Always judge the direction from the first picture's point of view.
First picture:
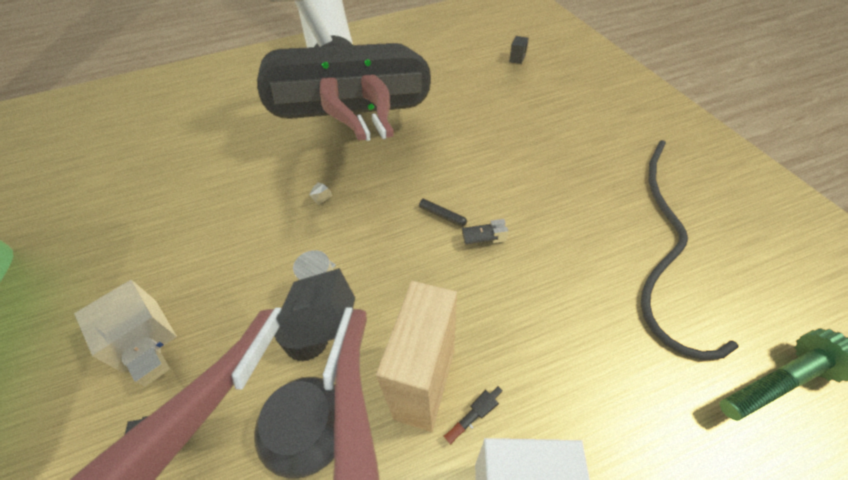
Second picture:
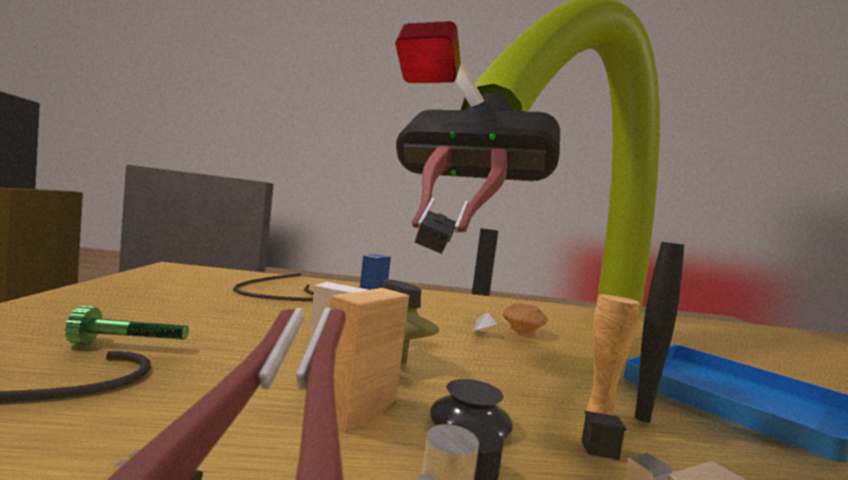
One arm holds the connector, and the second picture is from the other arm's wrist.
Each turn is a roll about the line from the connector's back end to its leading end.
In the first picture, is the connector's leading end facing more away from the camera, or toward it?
Away

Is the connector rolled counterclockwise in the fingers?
Yes
